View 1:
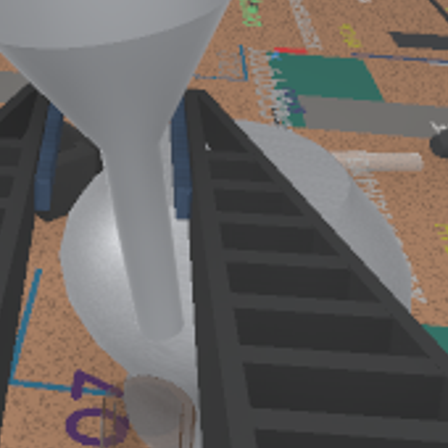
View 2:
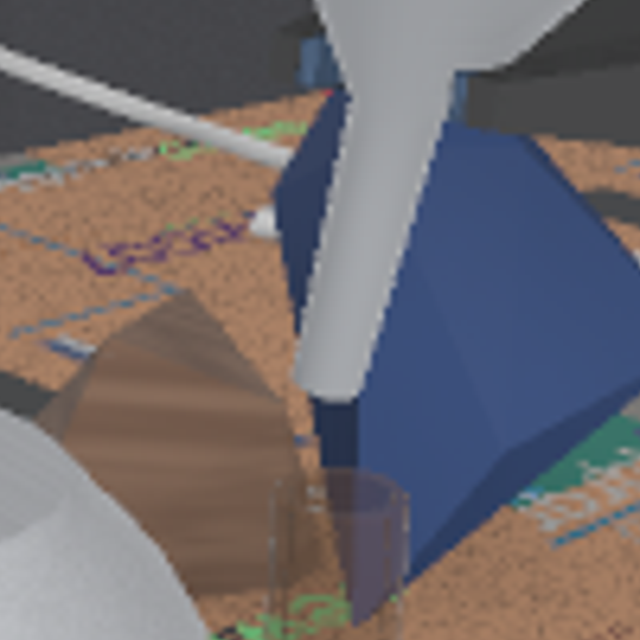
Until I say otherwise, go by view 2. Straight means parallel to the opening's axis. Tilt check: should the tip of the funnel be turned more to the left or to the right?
right
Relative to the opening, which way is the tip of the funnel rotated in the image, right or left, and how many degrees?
Left, 10 degrees
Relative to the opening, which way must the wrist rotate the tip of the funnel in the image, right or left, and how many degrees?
Right, 10 degrees
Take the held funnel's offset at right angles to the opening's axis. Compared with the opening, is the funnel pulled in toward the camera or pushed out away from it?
Pulled in
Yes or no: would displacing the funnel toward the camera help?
No
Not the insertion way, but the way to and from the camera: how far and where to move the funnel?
1 mm farther from the camera
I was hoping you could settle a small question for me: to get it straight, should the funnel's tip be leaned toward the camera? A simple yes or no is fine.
Yes
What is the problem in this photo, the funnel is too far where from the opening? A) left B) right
A
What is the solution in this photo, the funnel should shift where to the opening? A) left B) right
B
